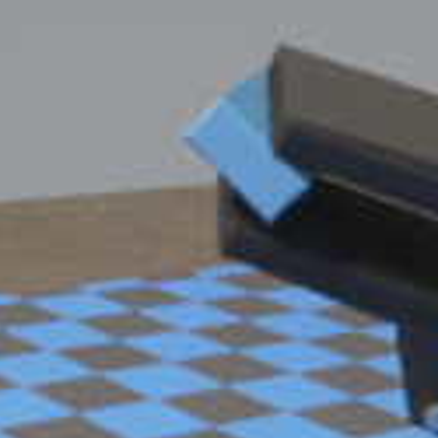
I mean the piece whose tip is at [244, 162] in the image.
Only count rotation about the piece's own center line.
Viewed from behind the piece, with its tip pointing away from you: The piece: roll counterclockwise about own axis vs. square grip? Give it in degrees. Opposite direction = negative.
16
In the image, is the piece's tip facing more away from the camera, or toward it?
Toward
